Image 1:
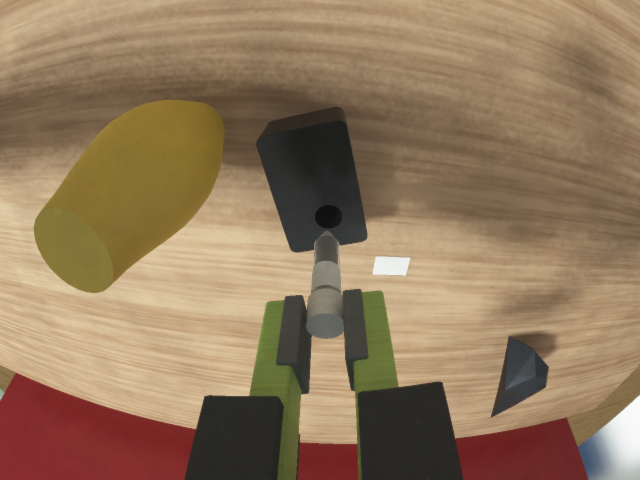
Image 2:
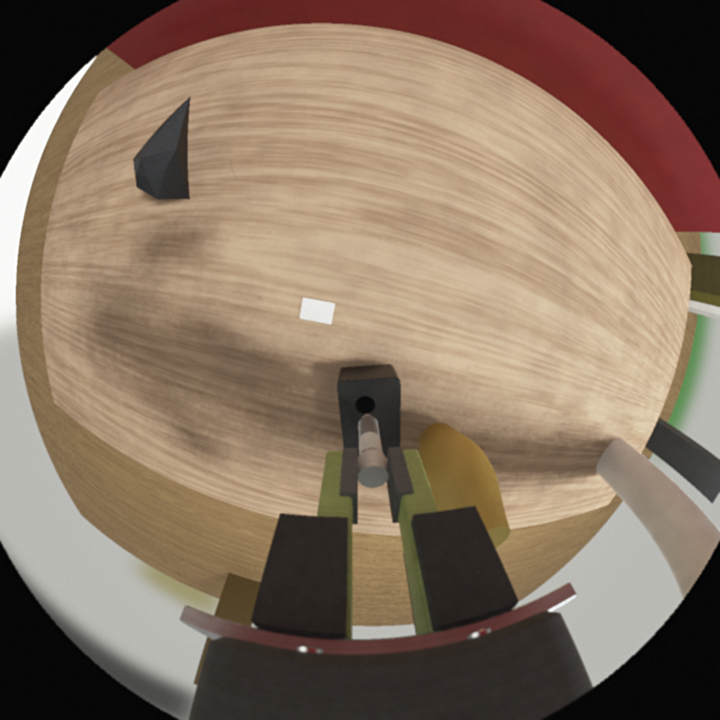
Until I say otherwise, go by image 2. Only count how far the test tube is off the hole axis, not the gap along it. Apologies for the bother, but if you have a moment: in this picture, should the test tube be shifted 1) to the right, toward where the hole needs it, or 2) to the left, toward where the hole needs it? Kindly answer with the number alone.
2

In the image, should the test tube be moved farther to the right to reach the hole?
No

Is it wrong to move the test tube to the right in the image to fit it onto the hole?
Yes
